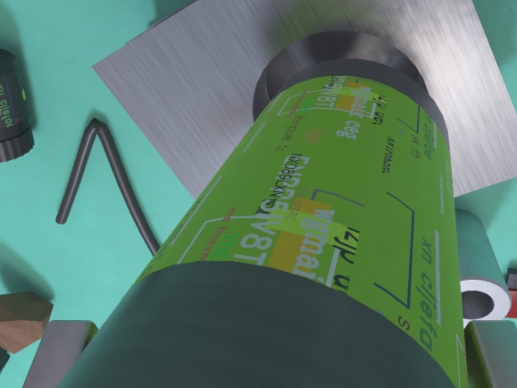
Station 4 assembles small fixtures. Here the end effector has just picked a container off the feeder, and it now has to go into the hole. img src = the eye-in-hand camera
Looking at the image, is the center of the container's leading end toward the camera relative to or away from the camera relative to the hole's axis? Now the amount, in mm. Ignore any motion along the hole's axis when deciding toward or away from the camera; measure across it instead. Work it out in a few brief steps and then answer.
Leading end at x=352, y=143, hole at x=338, y=117
Gap along the axis ≈ 12.5 mm
Pushed straight in, it lands at x=352, y=126
Its miss has a component of 8.9 px away from the camera
Scale that way ≈ 2.34 px/mm
Offset = 8.9 / 2.34 = 3.8 mm
Answer: Away, 3.8 mm

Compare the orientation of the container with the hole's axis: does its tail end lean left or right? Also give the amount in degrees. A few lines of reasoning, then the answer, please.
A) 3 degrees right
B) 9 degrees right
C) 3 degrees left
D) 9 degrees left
Leading end at x=352, y=143
50 mm back along its center line: x=323, y=238
If it were straight, that would be at x=352, y=242
The difference has a component of 29.2 px left
At about 3.94 px/mm, that's 29.2 / 3.94 = 7.4 mm
Its tail end leans asin(7.4 / 50) = 9° that way, so its leading end points right
Answer: D

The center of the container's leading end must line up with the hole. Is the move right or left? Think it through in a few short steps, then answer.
Leading end at x=352, y=143, hole at x=338, y=117
Gap along the axis ≈ 12.5 mm
Pushed straight in, it lands at x=352, y=126
Its miss has a component of 14.1 px right
Scale that way ≈ 2.67 px/mm
Offset = 14.1 / 2.67 = 5.3 mm
Answer: Left

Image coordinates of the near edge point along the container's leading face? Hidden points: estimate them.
x=355, y=62

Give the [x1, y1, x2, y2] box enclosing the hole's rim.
[252, 30, 430, 188]

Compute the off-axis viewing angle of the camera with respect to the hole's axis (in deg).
27 degrees

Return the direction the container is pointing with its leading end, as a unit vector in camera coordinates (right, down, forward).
[0.29, -0.45, 0.84]

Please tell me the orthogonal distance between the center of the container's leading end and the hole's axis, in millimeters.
6.5 mm
